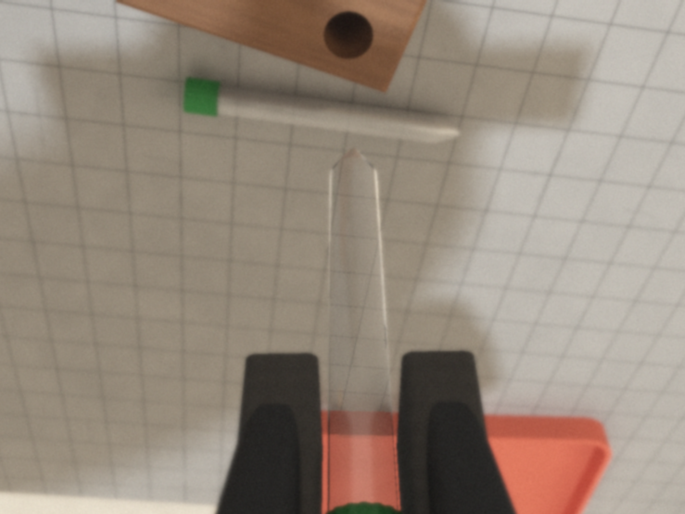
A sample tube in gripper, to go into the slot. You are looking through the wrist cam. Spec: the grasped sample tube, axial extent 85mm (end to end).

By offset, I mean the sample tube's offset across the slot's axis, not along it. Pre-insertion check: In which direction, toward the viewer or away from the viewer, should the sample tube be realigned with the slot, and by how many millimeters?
Toward the viewer, 0.7 mm
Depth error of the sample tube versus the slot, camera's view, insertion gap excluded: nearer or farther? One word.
farther
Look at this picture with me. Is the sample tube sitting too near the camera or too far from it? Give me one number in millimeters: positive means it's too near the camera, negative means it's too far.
-0.7 mm
